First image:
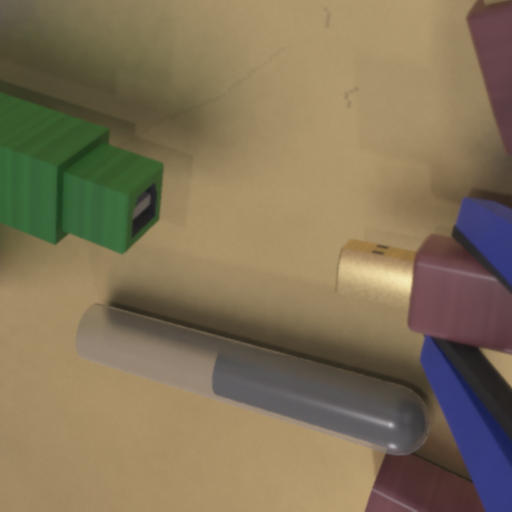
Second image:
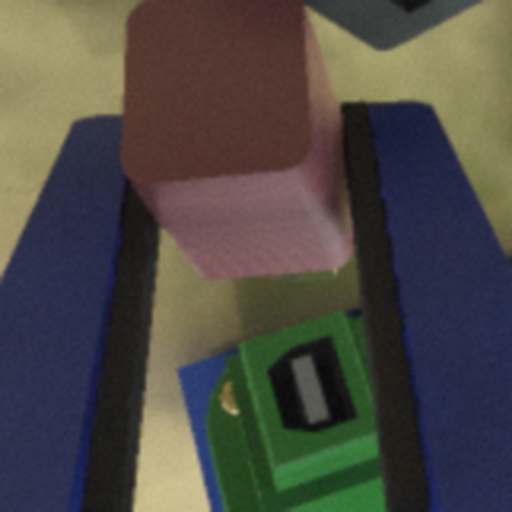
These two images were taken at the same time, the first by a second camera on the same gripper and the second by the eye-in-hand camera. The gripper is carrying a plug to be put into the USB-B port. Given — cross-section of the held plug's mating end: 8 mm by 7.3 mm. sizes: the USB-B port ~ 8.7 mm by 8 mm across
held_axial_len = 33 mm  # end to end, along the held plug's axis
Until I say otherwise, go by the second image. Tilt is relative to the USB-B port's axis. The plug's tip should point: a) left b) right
a
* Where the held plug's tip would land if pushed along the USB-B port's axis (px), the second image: [298, 337]
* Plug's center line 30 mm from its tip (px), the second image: [224, 99]
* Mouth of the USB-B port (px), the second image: [309, 386]

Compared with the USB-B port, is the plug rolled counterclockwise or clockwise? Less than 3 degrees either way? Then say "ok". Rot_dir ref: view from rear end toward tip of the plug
Clockwise

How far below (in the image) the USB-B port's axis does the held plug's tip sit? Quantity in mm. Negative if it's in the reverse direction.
-5

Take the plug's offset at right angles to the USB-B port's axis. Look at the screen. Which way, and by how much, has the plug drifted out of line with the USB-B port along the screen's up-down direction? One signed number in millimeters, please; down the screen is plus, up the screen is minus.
-5 mm
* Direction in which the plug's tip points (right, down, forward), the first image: [-0.89, -0.12, 0.44]
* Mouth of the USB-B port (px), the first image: [145, 208]
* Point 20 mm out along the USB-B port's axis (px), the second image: [309, 339]
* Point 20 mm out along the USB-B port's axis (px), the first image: [249, 247]
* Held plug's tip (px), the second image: [294, 235]
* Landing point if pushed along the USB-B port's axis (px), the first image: [158, 197]
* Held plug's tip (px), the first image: [343, 264]

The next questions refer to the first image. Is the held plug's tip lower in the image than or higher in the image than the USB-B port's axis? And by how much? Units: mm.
Higher, 3 mm

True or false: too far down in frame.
False
